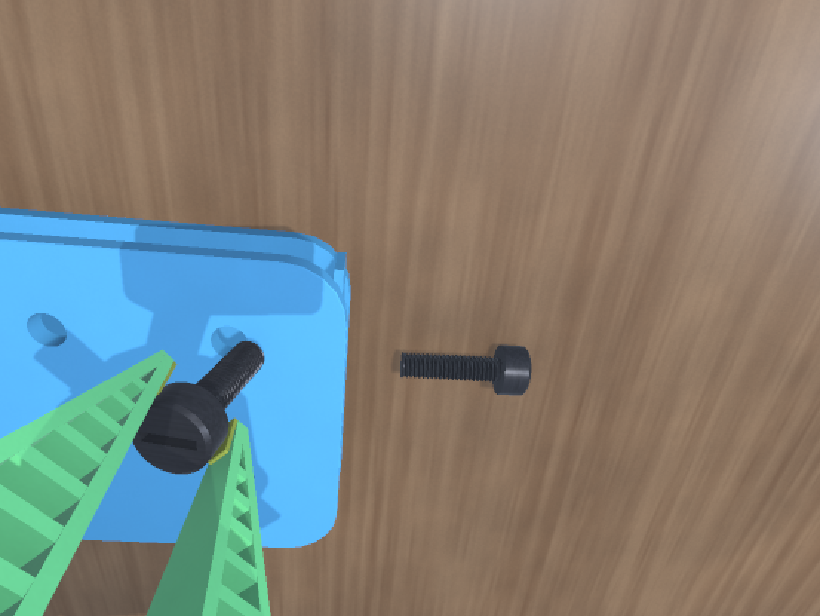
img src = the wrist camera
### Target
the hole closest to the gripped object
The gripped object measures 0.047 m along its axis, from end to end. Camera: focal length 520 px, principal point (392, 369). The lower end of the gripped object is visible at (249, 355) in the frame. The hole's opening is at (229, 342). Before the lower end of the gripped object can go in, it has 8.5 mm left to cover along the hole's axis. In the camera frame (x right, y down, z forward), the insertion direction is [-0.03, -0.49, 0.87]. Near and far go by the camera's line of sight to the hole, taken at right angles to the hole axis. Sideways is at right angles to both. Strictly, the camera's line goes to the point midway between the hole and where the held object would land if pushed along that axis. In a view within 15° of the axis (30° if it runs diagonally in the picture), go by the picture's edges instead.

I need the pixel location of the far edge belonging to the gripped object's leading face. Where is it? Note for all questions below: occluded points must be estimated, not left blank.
(243, 367)
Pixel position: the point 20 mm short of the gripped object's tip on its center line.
(221, 385)
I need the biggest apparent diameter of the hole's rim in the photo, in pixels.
38
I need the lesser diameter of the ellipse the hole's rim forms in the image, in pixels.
31
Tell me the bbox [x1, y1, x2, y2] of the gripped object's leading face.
[234, 340, 264, 370]
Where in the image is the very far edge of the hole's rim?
(222, 356)
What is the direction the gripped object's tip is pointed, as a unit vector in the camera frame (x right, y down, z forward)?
[0.13, -0.42, 0.90]
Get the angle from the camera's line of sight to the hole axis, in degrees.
30
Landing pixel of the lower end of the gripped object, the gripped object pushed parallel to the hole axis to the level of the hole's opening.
(255, 343)
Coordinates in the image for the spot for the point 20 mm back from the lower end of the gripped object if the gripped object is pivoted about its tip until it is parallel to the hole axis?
(233, 390)
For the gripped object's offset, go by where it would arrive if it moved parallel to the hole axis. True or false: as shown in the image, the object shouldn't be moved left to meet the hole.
False
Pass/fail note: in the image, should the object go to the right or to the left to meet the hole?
To the left
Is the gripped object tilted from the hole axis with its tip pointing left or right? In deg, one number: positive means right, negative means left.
10
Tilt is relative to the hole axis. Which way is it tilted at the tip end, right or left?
right
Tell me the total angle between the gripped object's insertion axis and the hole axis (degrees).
10
